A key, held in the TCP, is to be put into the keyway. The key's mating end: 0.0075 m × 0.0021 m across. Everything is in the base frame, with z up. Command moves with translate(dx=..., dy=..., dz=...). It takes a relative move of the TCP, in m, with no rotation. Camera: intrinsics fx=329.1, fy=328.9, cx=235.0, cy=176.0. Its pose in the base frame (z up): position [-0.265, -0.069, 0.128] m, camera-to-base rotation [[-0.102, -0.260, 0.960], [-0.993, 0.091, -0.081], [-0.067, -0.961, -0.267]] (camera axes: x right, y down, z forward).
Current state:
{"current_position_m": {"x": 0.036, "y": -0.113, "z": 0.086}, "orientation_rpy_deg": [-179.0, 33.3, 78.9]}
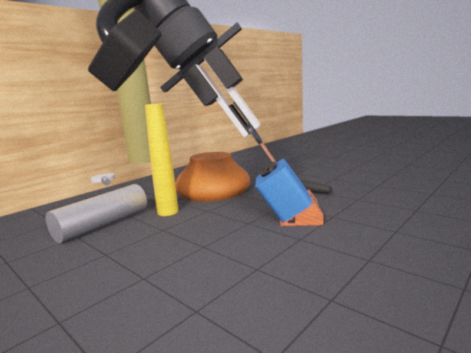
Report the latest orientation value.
[-179.0, 33.3, 78.9]
